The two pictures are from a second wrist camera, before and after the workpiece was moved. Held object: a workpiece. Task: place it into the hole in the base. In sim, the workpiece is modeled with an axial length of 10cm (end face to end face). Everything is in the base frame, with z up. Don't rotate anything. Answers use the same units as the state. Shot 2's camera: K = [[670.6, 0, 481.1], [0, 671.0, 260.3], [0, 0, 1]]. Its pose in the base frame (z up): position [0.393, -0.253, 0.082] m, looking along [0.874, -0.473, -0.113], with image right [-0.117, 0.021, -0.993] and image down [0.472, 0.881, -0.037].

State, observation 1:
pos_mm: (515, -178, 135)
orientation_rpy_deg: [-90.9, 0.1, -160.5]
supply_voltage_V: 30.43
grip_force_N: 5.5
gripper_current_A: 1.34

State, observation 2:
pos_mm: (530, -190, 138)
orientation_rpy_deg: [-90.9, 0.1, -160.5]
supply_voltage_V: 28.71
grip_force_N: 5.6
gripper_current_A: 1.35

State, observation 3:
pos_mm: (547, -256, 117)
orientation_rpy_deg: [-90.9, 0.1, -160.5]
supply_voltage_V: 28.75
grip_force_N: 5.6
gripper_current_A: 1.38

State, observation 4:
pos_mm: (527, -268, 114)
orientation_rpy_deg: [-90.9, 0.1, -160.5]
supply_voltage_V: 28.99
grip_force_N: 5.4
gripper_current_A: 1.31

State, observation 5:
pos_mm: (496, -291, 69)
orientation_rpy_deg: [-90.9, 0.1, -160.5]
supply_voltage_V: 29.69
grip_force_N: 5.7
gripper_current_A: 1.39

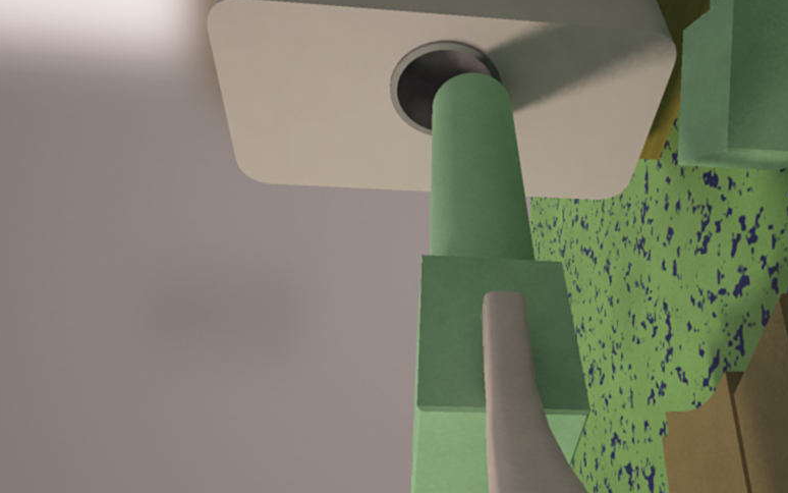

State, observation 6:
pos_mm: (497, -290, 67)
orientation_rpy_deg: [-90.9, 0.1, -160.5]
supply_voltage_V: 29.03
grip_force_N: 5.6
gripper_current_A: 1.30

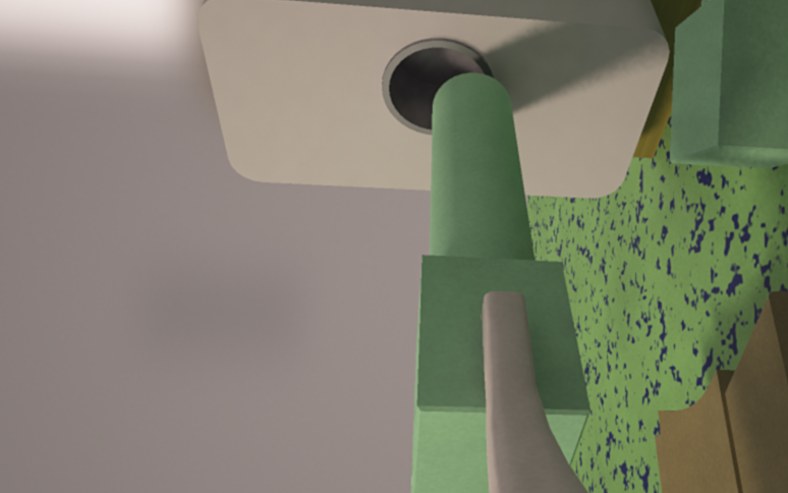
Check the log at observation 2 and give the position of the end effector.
(530, -190, 138)
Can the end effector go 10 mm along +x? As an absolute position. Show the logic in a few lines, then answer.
Now at (497, -290, 67)
Move by (10, 0, 0)
x: 497 + 10 = 507
y: -290 + 0 = -290
z: 67 + 0 = 67
Final answer: (507, -290, 67)
